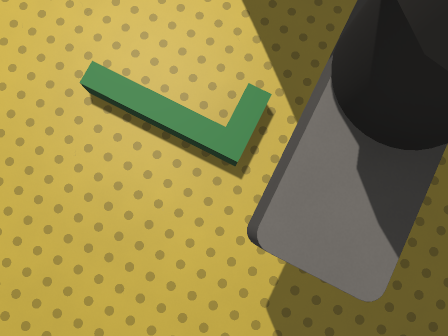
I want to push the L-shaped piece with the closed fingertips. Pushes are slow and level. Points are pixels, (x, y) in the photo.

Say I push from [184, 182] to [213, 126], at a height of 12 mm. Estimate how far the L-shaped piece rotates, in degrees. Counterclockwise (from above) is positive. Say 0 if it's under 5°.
18
